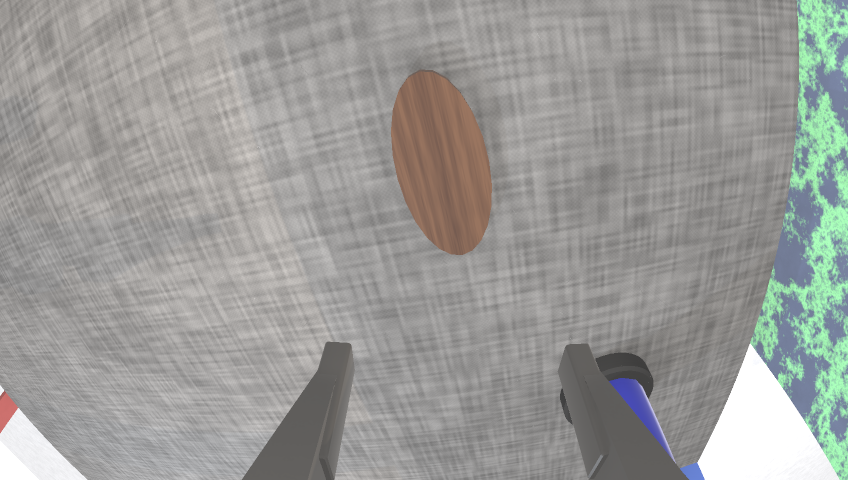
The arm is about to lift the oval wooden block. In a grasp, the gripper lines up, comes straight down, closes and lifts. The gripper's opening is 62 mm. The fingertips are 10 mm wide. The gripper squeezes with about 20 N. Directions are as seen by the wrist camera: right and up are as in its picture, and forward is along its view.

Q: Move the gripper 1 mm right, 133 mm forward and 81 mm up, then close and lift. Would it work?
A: Yes.

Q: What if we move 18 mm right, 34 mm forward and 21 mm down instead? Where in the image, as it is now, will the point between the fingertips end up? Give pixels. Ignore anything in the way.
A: (497, 387)

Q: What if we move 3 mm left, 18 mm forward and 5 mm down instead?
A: (445, 361)

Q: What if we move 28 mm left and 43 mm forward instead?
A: (378, 329)

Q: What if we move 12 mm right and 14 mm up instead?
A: (500, 312)
